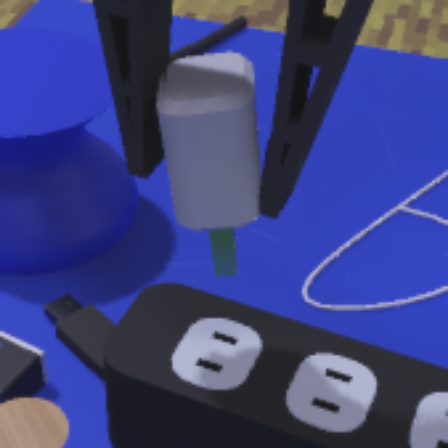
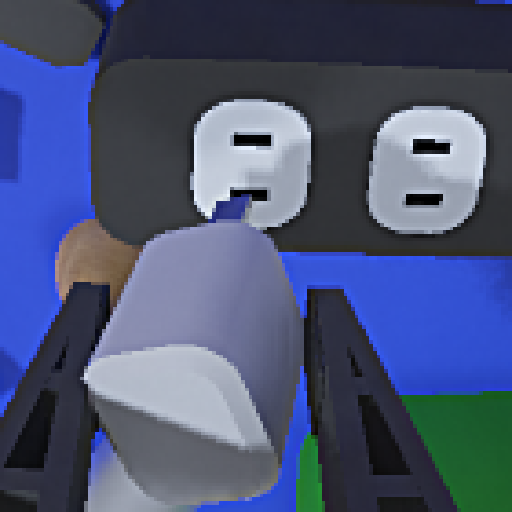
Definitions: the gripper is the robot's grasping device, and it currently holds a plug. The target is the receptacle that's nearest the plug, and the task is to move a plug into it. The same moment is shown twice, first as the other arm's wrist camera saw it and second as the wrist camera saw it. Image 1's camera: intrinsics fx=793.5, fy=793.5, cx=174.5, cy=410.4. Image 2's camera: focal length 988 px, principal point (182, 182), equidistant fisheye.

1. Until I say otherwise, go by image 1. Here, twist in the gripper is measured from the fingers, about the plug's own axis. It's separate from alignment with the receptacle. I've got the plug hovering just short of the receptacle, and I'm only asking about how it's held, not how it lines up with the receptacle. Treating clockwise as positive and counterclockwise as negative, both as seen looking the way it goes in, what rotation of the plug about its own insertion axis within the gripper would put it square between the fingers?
22°
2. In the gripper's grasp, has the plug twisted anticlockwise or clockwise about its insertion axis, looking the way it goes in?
Anticlockwise
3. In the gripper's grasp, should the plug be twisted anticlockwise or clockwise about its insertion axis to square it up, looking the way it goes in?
Clockwise
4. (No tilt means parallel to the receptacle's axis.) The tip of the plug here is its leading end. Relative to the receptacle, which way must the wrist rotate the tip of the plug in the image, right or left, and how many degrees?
Left, 10 degrees
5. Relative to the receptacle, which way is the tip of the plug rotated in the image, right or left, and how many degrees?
Right, 10 degrees
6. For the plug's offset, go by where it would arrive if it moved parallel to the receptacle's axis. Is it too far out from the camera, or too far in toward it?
Too far out from the camera, 5 mm.
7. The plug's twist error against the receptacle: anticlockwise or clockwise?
The twist error is anticlockwise.
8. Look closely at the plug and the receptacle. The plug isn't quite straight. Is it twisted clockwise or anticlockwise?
anticlockwise
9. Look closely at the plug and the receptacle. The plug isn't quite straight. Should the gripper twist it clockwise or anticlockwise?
clockwise
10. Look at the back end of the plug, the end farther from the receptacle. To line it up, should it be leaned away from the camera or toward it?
Toward it
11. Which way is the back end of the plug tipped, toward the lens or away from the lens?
Away from the lens
